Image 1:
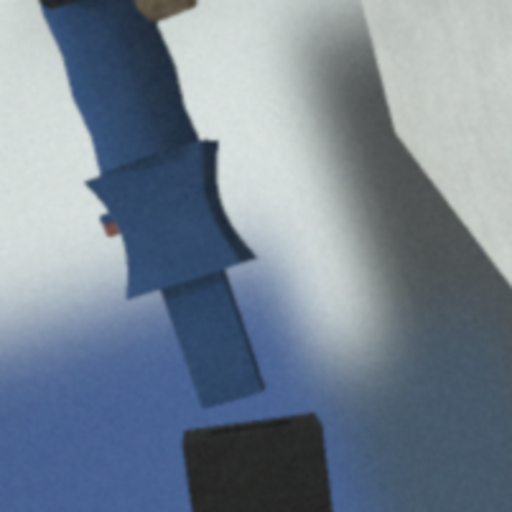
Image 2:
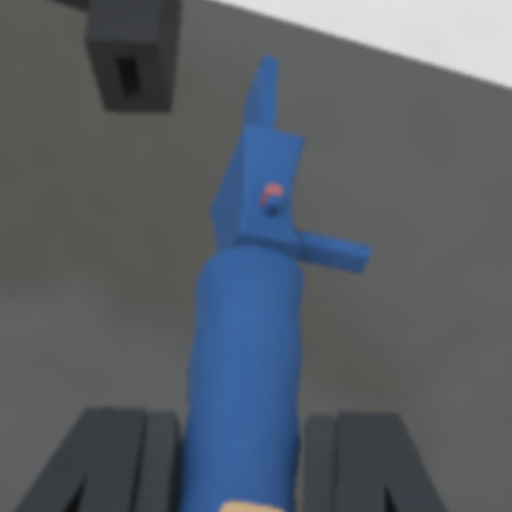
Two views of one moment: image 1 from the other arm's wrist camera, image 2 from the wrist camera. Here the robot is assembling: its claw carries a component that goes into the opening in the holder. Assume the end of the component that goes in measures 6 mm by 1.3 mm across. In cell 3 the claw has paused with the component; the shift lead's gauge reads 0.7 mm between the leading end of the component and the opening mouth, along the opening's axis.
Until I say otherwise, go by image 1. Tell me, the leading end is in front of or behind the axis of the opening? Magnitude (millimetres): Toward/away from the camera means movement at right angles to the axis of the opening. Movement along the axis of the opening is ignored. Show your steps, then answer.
Image 1: leading end at [234, 399], opening at [251, 427]
Image 2: leading end at [261, 79], opening at [129, 78]
Let g be the gap along the axis, d the offset away from image 1's camera, and s the offset to the right in image 1
s ≈ -1.1 mm
In image 1 it looks 2.7 mm out along the axis: 0.98 g + 0.17 d = 2.7
In image 2 it looks 11.2 mm across the axis (right is positive): 0.98 d + 0.2 s = 11.2
Solving: g = 0.7 mm, d = 11.7 mm
So: Behind, 11.7 mm
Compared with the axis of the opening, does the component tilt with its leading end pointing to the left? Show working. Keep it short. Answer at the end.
Leading end at [234, 399]
30 mm back along its center line: [121, 72]
If it were straight, that would be at [187, 58]
The difference has a component of 68.3 px to the left
At about 11.75 px/mm, that's 68.3 / 11.75 = 5.8 mm
Its tail end leans asin(5.8 / 30) = 11° that way, so its leading end points to the right
So: No
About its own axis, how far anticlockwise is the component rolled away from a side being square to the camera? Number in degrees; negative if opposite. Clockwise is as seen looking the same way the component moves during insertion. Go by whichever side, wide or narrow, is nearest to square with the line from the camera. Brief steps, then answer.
Across its leading end, its midline runs from [204, 408] to [264, 391]
Square to the camera, that would run from [202, 410] to [265, 389]
So it's rolled about 20° clockwise
So: -20
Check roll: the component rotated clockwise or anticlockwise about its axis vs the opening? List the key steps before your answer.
Across its leading end, its midline runs from [204, 408] to [264, 391]
Matched to the opening, that would run from [202, 410] to [265, 389]
So it's rolled about 19° clockwise
So: Clockwise
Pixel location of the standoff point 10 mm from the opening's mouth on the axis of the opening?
[234, 303]
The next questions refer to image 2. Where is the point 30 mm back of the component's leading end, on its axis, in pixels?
[244, 373]
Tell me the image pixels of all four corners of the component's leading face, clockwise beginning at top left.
[263, 53], [278, 57], [258, 104], [244, 101]
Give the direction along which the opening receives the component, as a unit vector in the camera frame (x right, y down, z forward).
[0.03, -0.86, 0.50]
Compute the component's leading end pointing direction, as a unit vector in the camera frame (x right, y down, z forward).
[0.02, -0.75, 0.66]
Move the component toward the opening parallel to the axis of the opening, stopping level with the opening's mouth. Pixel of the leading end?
[261, 73]
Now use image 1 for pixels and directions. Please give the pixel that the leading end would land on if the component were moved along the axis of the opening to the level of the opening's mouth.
[235, 407]
